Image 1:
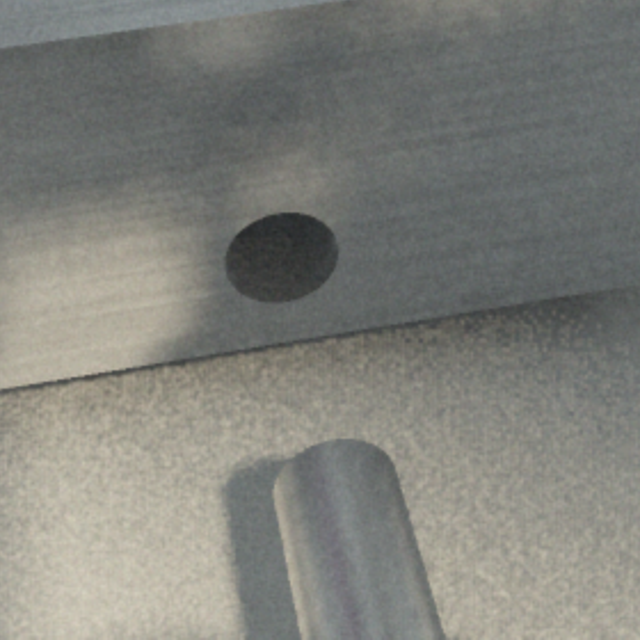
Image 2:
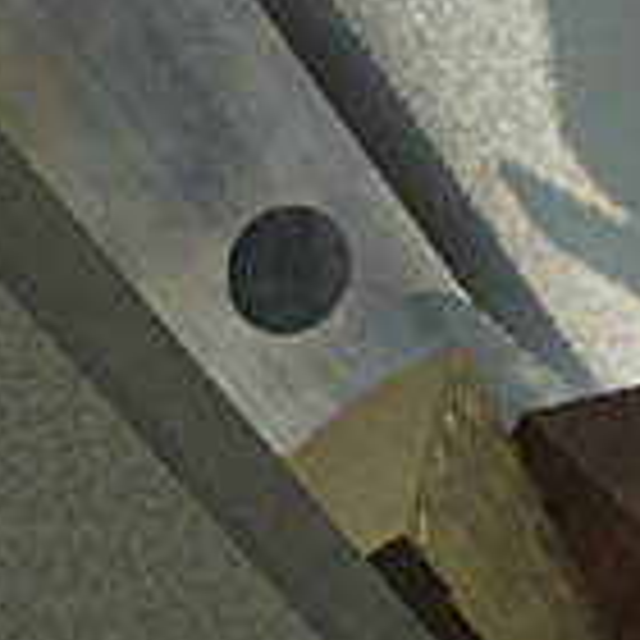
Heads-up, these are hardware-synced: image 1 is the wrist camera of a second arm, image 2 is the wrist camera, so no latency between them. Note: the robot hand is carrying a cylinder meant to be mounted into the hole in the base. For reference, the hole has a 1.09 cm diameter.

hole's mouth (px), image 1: [282, 258]
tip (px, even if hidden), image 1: [332, 476]
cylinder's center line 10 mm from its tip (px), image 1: [356, 574]
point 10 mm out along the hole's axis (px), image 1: [299, 332]
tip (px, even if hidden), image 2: [419, 353]
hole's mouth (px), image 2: [289, 271]
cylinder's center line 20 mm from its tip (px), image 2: [528, 457]
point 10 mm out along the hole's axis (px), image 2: [331, 304]
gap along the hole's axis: 25.5 mm
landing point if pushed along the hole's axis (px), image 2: [299, 261]
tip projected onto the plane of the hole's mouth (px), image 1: [283, 267]
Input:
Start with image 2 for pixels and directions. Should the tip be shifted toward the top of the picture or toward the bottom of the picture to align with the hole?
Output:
down
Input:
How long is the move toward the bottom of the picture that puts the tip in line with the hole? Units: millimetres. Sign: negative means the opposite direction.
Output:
+0.7
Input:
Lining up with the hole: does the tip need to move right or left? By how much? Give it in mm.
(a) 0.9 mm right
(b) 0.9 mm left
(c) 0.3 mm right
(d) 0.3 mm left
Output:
b
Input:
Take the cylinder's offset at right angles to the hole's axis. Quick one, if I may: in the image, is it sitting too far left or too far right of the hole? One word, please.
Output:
right
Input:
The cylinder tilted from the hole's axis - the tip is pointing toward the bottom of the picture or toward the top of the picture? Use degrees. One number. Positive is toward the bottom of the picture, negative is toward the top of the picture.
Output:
-2
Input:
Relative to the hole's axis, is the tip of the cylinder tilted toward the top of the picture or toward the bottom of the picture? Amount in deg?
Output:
2° up
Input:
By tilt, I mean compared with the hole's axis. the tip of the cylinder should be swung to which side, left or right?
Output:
left
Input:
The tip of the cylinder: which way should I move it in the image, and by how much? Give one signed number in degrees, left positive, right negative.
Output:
2°
